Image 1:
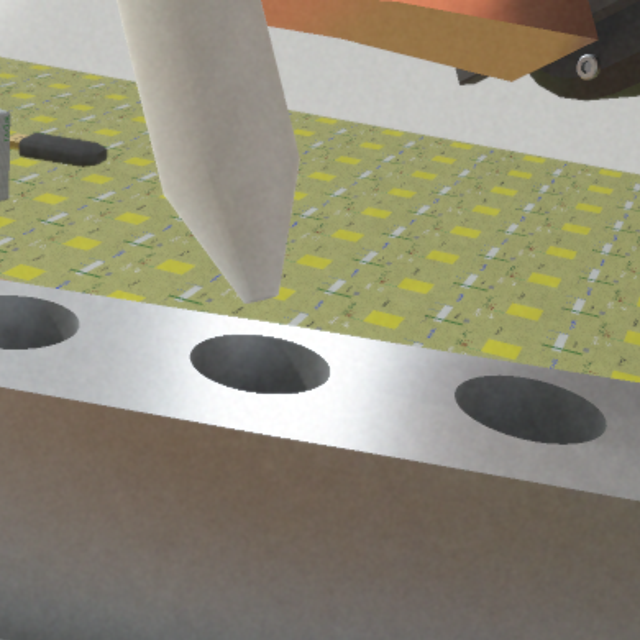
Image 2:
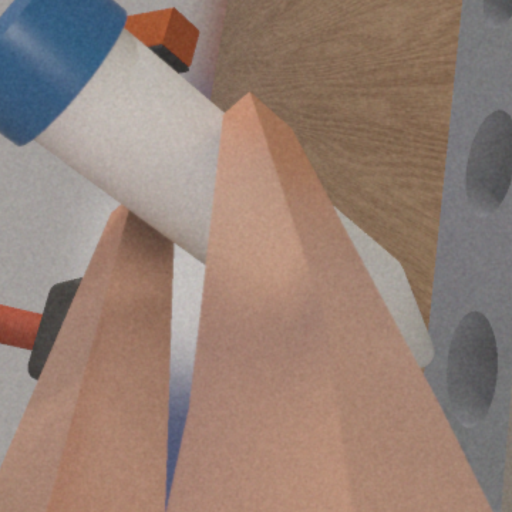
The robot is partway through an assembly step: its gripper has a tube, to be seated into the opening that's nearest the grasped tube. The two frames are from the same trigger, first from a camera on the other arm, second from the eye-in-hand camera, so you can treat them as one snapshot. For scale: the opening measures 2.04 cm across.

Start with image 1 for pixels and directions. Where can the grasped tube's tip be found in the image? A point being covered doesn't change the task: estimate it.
(261, 299)

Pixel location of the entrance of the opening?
(260, 362)

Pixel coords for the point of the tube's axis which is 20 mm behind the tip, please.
(227, 161)

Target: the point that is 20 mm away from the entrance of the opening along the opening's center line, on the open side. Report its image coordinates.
(277, 229)

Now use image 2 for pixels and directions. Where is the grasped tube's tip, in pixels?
(422, 355)

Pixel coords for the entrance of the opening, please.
(470, 368)

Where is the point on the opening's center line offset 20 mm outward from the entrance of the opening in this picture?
(363, 352)

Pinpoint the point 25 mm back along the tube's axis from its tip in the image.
(329, 281)

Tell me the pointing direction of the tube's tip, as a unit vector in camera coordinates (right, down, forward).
[0.71, 0.58, 0.40]

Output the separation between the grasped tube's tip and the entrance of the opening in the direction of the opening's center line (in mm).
9.4

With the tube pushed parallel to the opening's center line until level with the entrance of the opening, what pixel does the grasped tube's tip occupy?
(472, 362)

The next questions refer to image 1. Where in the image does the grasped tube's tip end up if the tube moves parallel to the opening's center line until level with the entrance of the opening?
(253, 359)

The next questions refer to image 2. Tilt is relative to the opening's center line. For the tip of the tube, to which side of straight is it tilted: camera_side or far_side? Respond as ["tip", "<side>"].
["tip", "far_side"]

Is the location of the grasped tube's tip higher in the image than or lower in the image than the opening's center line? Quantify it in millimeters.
1.0 mm higher

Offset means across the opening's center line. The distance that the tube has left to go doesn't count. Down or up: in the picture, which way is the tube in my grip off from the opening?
up

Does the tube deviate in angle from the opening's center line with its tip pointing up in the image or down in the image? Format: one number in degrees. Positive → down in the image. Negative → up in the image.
22.4

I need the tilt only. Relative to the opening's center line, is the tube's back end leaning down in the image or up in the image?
Up

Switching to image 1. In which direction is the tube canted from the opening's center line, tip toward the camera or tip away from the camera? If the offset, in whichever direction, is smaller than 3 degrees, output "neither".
Toward

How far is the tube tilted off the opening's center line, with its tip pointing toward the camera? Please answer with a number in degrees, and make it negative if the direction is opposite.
26.0

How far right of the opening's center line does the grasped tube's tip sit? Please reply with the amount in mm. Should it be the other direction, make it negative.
-1.0

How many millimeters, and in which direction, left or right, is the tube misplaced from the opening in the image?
1.0 mm, left
